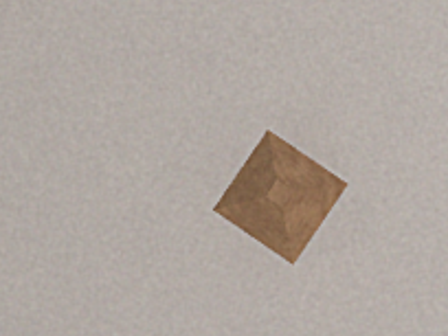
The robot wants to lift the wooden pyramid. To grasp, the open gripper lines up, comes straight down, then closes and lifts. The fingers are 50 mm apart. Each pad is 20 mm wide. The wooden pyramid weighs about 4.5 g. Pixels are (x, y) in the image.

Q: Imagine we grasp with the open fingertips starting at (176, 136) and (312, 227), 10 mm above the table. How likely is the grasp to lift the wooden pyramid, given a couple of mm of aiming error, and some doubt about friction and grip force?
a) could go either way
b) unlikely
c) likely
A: a
